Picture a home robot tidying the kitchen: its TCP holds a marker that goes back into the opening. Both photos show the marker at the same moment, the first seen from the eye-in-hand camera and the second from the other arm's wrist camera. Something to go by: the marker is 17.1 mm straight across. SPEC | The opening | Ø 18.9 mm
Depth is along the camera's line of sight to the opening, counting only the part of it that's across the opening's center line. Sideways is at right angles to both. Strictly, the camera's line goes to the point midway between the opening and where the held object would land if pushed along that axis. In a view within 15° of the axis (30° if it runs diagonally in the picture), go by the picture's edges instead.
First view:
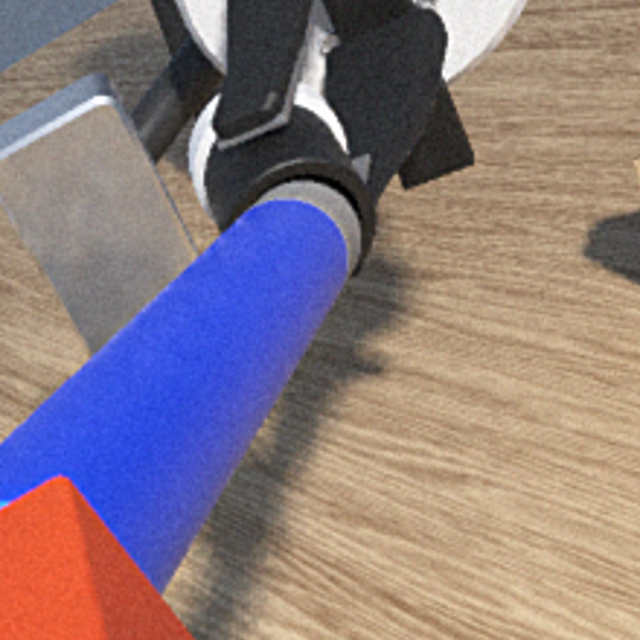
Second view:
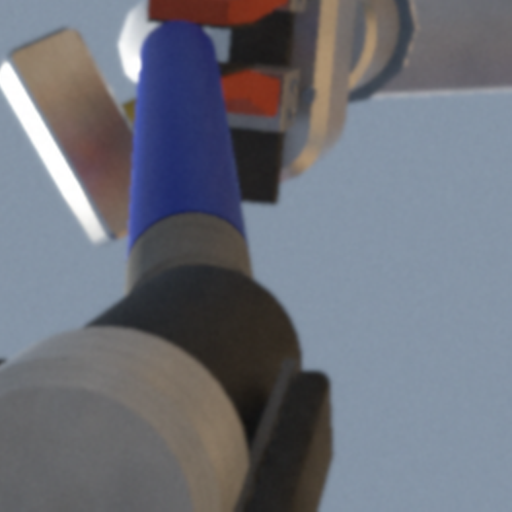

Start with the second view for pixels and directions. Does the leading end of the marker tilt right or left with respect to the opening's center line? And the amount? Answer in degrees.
19° right
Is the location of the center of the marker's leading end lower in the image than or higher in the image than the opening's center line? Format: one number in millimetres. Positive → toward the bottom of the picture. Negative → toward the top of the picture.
-1
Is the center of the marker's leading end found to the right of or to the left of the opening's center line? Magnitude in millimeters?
7 mm left
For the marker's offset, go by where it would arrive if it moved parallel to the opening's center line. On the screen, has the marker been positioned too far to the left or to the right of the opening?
It has been positioned too far to the left.
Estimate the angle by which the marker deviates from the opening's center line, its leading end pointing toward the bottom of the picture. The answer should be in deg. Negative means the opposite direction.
13
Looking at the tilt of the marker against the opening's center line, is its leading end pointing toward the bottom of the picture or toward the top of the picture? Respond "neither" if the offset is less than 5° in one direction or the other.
Down
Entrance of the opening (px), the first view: (301, 232)
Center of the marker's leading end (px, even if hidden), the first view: (301, 241)
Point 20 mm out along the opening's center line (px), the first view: (326, 286)
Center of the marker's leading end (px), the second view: (191, 315)
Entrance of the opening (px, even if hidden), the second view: (203, 363)
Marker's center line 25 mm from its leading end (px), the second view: (187, 234)
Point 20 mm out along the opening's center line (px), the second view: (249, 313)
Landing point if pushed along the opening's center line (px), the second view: (145, 358)
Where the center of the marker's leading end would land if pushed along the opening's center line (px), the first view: (281, 198)
